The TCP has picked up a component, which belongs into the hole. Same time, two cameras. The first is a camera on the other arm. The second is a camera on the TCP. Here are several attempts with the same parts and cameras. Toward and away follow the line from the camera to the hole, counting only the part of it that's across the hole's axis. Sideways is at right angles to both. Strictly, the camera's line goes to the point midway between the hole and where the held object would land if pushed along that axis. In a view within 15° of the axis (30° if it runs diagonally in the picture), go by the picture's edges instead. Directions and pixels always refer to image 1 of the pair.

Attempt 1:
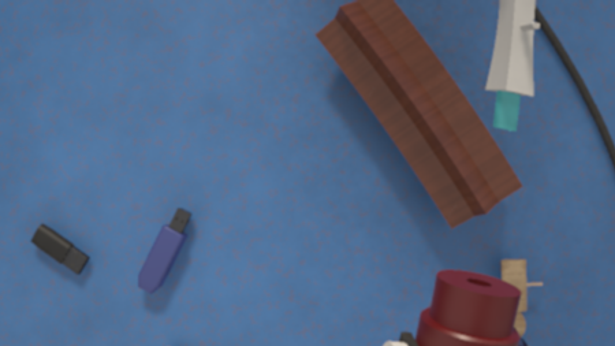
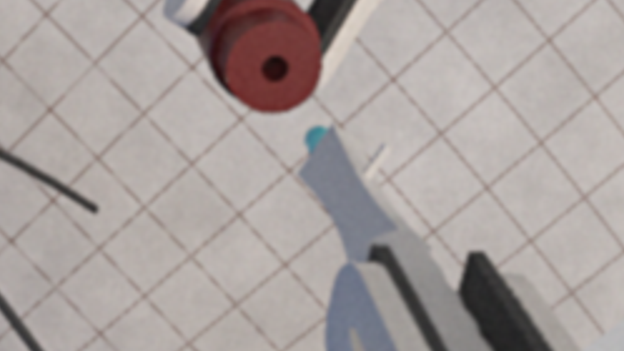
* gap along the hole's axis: 25.2 mm

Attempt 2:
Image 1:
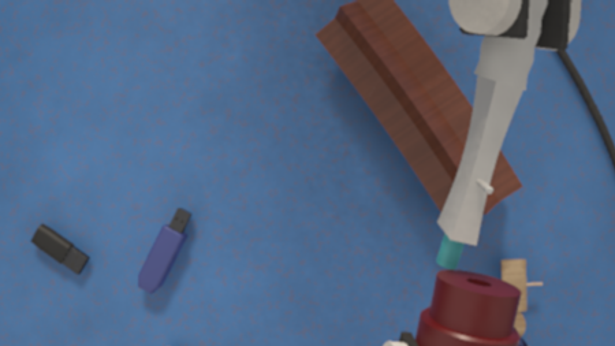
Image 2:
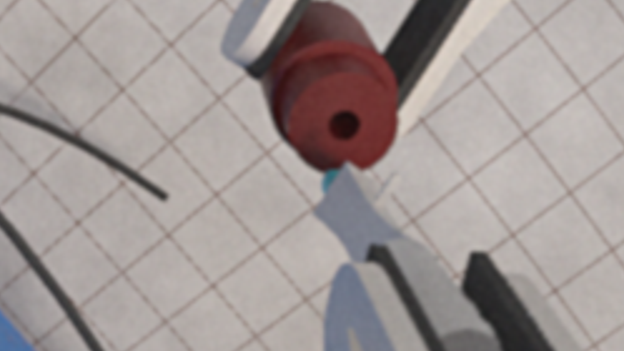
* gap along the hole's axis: 0.7 mm

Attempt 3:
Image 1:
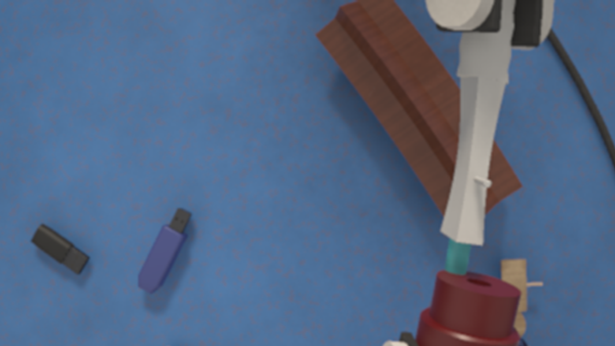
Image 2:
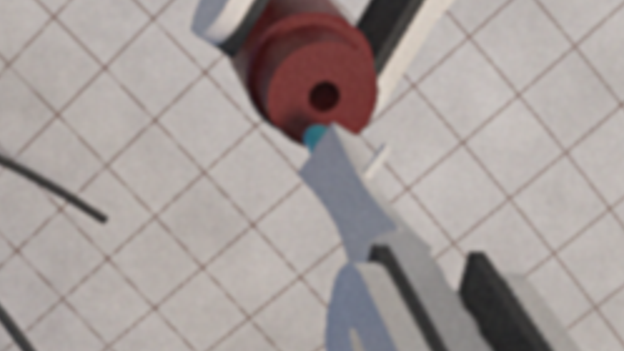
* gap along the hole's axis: 0.2 mm

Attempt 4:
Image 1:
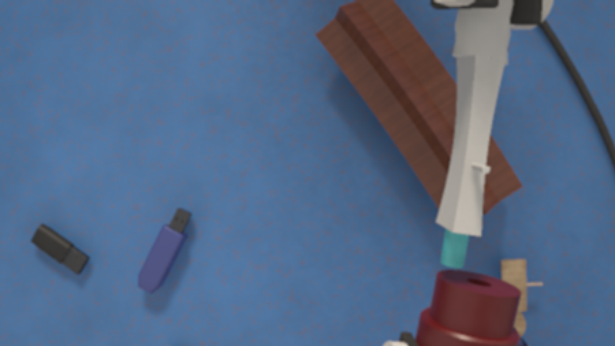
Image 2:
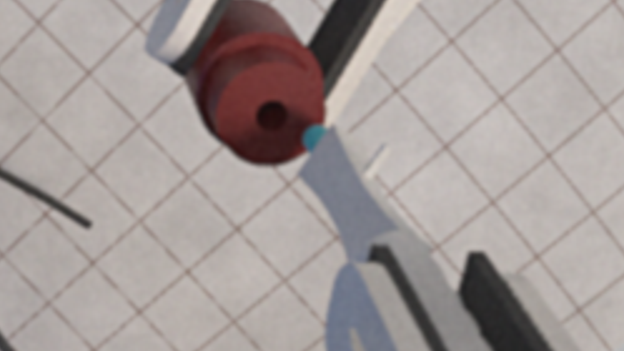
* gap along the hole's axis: 2.6 mm
